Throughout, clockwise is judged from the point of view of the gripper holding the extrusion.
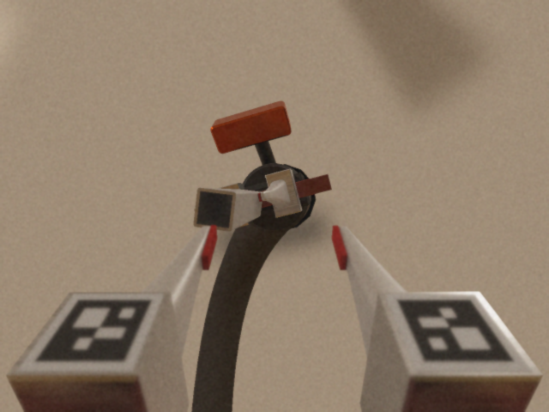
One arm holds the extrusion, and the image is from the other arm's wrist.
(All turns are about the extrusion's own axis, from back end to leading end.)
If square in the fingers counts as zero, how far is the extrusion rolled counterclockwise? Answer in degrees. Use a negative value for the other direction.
22
